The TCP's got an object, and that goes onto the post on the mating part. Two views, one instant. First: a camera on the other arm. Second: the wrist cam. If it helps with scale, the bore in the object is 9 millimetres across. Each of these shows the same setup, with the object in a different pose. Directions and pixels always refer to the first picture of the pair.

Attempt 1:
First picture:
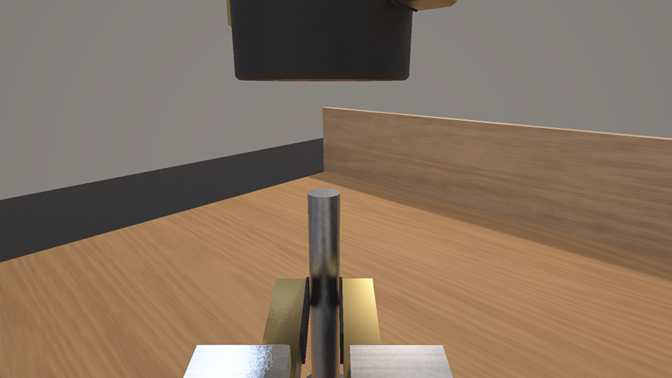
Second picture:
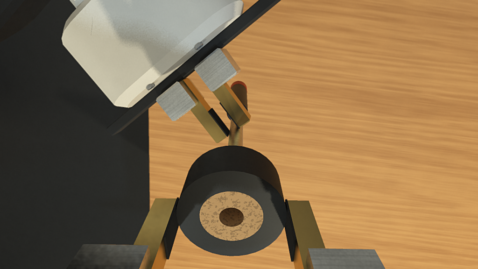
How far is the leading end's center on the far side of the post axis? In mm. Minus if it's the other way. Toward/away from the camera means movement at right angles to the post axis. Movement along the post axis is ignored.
0.0
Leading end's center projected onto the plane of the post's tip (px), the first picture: (323, 192)

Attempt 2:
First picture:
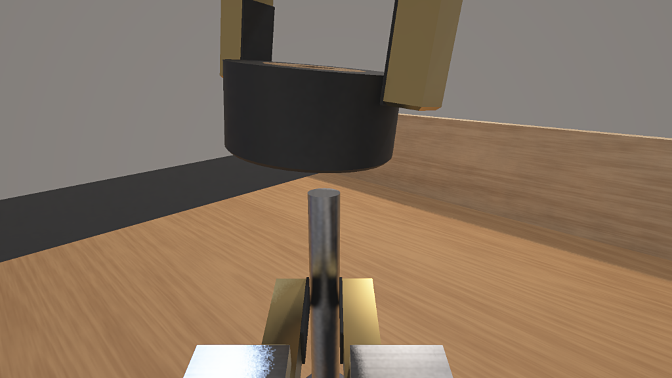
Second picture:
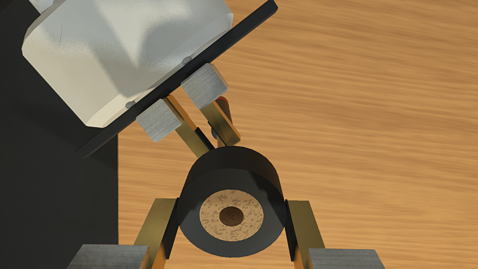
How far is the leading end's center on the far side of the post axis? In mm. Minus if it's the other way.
-1.3
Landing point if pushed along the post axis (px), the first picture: (310, 194)

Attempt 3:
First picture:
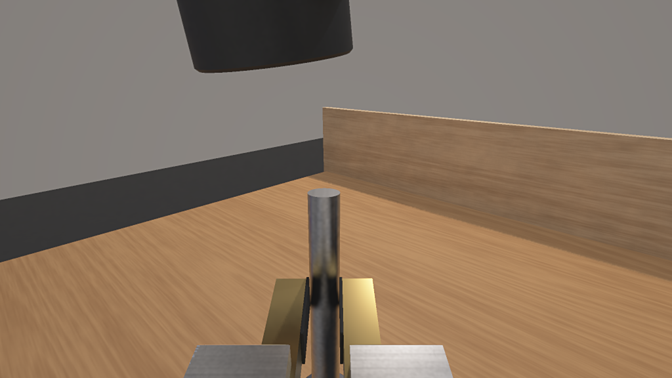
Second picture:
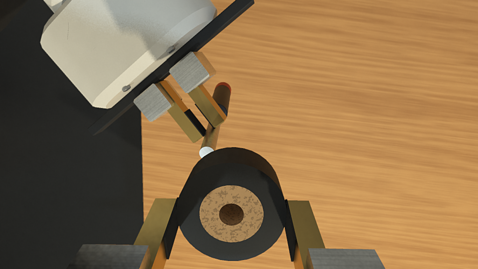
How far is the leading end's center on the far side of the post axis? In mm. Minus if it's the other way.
10.6
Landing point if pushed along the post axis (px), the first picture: (281, 183)

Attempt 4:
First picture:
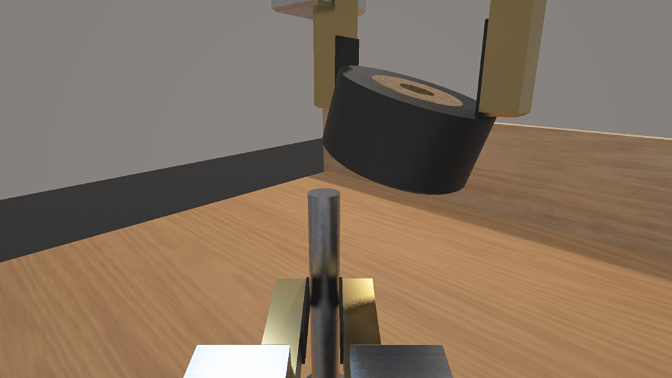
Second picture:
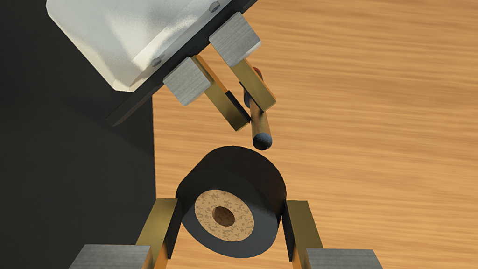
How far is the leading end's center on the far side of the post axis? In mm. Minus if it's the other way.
9.1
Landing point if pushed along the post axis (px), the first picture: (391, 184)

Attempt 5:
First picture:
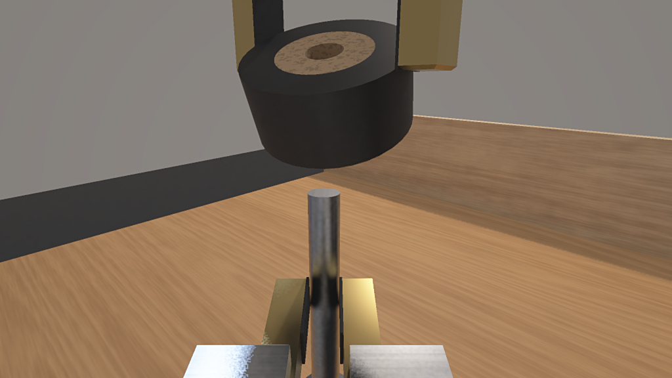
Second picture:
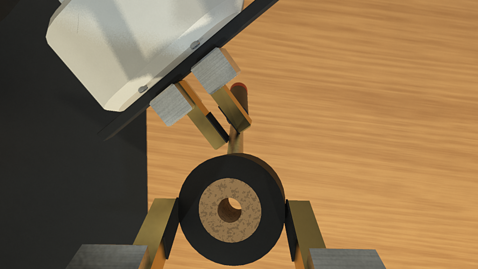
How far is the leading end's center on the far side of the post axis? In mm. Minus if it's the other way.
7.3
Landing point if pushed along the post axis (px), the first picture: (335, 185)

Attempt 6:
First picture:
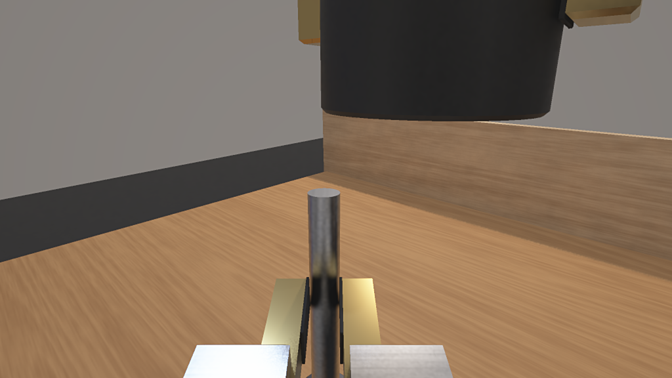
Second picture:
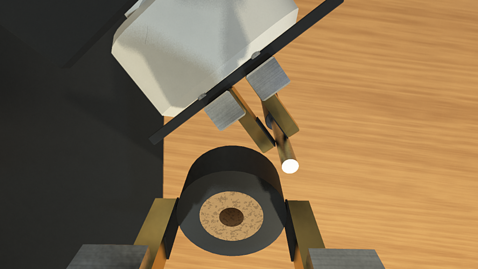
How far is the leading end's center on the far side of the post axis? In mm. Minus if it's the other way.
-18.0
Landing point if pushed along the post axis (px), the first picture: (419, 219)
